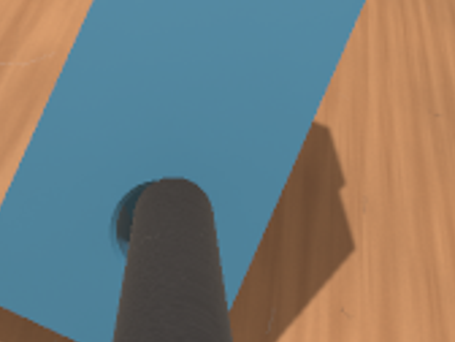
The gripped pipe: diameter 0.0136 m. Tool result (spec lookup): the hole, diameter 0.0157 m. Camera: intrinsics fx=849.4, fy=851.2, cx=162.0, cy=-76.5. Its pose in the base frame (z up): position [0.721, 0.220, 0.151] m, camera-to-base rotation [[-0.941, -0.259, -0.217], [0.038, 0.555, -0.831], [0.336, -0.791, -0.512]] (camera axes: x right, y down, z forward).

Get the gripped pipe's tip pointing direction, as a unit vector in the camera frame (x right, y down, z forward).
[0.02, 0.05, 1.00]
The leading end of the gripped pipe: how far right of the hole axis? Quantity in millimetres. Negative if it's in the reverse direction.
2.2
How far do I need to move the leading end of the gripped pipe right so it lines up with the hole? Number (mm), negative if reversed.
-2.2
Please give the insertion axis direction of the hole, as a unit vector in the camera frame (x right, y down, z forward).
[0.02, 0.04, 1.00]
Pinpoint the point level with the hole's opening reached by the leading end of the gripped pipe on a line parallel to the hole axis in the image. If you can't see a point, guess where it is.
(173, 212)
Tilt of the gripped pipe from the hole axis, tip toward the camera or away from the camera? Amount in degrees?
0 degrees
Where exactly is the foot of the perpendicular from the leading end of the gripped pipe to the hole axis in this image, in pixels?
(160, 237)
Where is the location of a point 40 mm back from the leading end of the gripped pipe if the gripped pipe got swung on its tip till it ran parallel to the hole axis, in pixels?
(172, 315)
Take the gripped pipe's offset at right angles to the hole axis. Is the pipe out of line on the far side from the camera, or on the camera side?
On the camera side, 3.5 mm.
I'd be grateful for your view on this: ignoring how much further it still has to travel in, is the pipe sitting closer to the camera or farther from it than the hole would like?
closer
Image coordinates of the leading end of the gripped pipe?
(173, 217)
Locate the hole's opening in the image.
(160, 232)
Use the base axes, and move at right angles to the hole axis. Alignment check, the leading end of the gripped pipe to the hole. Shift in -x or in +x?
+x
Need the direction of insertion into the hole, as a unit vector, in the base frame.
[-0.24, -0.81, -0.54]
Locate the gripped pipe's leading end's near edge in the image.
(175, 177)
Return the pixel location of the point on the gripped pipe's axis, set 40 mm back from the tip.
(172, 314)
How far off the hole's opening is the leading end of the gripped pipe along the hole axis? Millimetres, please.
3.1 mm
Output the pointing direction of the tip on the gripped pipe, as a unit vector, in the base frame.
[-0.24, -0.80, -0.54]
